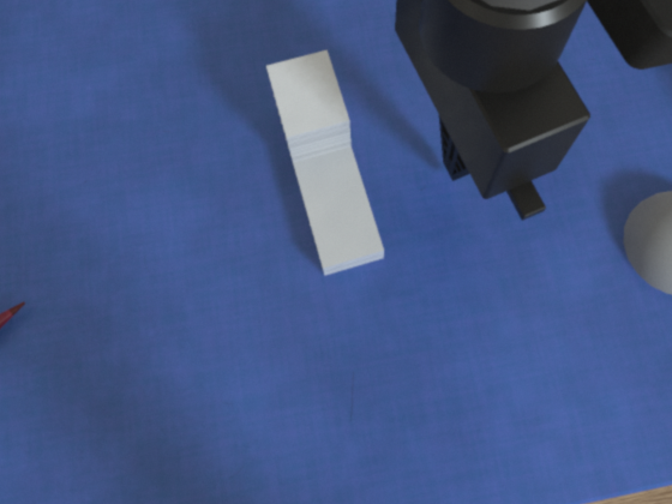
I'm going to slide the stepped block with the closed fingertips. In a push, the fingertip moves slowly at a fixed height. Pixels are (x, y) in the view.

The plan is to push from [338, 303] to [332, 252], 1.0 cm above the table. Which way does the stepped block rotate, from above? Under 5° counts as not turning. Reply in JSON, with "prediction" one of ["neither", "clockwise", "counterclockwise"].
{"prediction": "neither"}

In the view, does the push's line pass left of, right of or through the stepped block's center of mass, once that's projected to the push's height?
Through it

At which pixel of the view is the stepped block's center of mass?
[319, 144]
